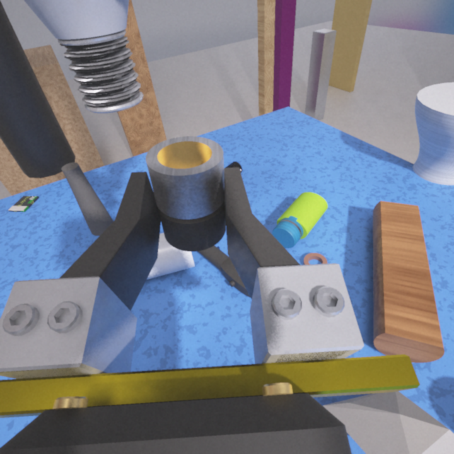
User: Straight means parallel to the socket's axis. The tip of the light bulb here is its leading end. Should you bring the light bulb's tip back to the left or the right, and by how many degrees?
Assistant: The left, 3°
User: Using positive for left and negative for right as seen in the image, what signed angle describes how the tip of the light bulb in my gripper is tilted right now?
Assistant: -3°
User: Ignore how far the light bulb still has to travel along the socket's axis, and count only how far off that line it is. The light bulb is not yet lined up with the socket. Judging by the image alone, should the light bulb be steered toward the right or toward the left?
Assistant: Toward the right
